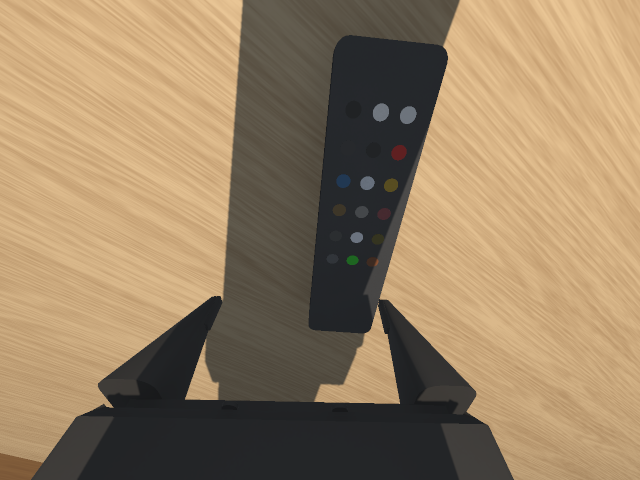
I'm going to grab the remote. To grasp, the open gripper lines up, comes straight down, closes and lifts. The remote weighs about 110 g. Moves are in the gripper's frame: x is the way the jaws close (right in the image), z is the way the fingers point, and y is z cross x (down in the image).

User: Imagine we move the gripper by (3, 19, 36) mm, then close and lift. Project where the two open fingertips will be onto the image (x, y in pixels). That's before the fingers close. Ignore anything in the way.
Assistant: (249, 280) and (370, 282)

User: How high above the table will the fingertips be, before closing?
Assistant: 9 mm

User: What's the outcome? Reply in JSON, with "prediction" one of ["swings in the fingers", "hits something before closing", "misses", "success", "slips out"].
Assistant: {"prediction": "hits something before closing"}

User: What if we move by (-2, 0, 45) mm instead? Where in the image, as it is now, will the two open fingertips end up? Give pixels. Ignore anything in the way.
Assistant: (241, 250) and (364, 252)

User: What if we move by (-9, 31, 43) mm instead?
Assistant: (236, 286) and (349, 288)

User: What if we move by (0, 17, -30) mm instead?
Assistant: (207, 373) and (385, 376)
